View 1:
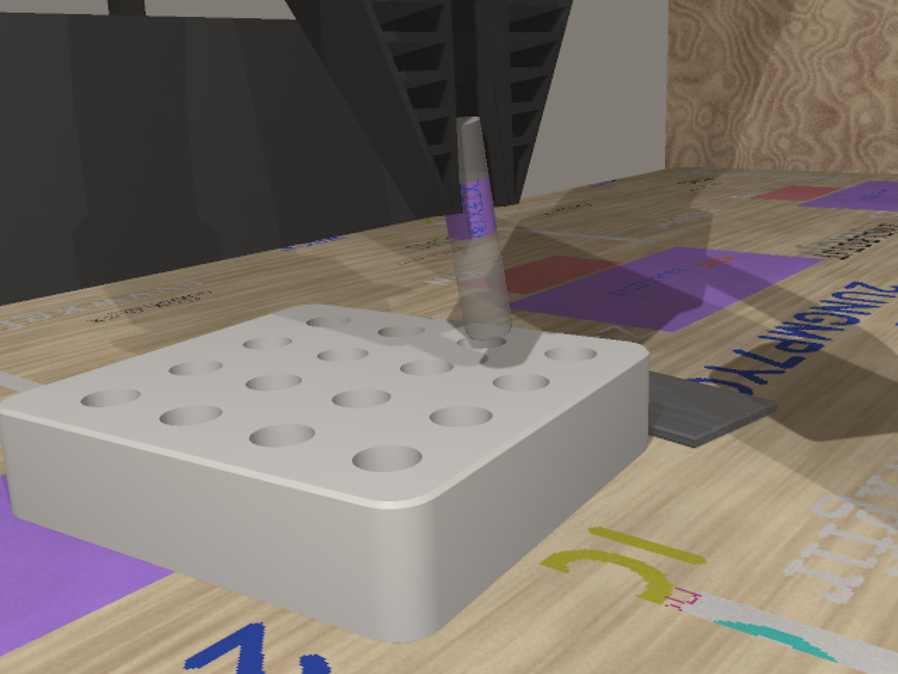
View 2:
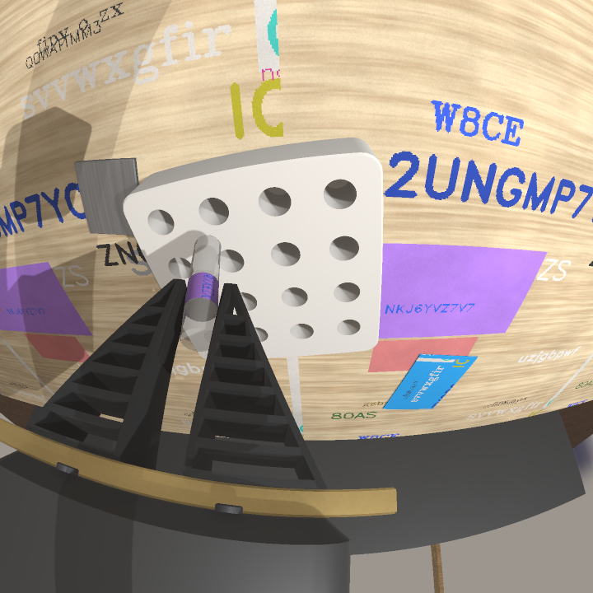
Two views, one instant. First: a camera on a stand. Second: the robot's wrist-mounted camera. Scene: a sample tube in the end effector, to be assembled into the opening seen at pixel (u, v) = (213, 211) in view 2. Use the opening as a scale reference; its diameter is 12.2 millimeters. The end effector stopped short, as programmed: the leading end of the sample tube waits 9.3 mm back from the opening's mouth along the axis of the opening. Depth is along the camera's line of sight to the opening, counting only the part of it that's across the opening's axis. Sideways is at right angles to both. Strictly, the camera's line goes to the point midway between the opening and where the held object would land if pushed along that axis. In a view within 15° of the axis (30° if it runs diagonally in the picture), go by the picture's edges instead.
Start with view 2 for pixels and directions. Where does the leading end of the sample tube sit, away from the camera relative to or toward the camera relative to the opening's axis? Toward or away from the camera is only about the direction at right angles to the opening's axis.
away
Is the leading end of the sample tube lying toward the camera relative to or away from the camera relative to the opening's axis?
away
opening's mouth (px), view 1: [521, 382]
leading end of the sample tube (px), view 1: [489, 332]
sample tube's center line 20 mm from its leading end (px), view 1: [474, 245]
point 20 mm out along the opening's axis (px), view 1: [519, 290]
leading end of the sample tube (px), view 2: [207, 245]
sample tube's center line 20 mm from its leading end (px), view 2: [203, 278]
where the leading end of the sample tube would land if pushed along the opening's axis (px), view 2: [213, 232]
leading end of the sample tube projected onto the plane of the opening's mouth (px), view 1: [490, 372]
